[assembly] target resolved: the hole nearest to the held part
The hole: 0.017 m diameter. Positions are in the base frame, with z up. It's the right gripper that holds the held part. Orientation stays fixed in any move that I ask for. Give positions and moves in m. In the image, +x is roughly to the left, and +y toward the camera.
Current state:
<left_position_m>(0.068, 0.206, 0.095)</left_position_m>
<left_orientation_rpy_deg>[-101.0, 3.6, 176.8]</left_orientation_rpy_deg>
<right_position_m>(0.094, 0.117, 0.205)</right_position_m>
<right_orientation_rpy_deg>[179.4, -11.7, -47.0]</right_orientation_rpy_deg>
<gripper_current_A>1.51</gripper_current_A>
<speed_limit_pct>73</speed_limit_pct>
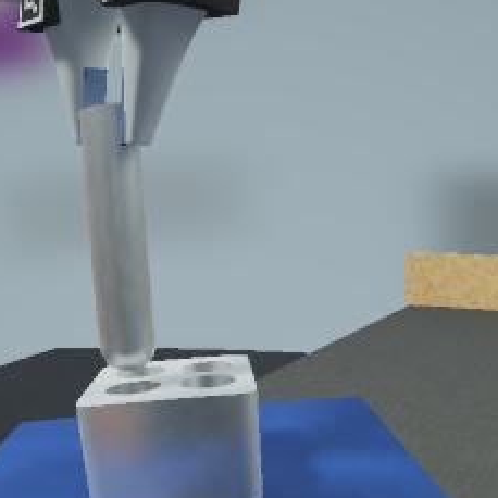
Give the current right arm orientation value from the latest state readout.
[179.4, -11.7, -47.0]
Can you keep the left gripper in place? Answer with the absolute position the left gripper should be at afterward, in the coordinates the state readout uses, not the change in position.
(0.068, 0.206, 0.095)
